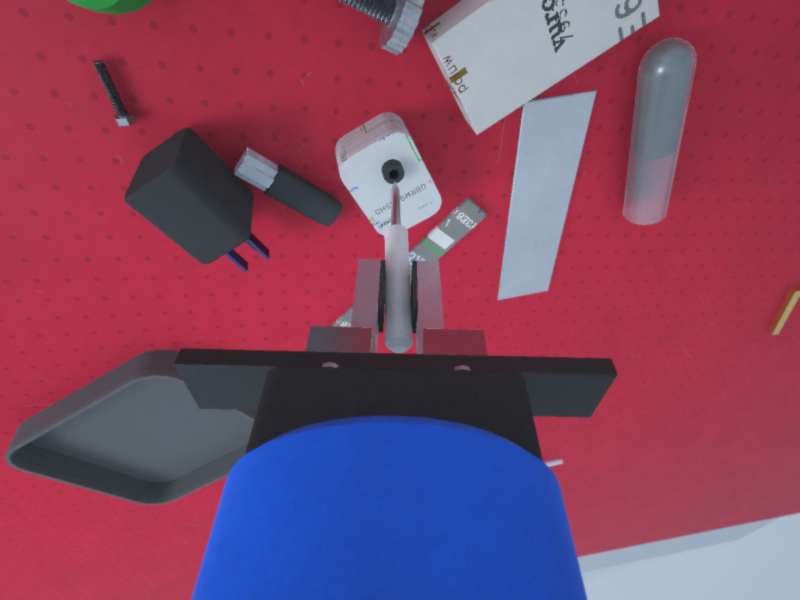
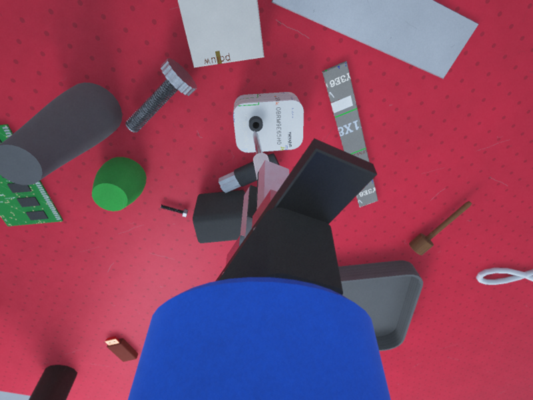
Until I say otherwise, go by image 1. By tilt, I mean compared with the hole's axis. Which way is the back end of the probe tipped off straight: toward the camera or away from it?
The back end is tipped away from the camera.
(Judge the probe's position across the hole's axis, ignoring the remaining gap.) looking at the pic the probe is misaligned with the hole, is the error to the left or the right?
to the left
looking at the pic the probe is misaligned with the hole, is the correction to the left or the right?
to the right
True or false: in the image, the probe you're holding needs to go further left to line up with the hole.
False
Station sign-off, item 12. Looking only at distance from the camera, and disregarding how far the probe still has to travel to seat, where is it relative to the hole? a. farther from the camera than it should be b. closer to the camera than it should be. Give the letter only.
b
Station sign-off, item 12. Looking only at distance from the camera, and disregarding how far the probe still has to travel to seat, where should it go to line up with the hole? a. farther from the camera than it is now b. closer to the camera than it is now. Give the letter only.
a
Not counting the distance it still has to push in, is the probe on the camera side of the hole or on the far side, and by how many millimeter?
On the camera side, 1.2 mm.
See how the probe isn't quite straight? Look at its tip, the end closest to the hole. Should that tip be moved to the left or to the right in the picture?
Left
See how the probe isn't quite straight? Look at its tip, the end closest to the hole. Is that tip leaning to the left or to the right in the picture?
Right
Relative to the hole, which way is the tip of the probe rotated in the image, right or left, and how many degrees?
Right, 12 degrees
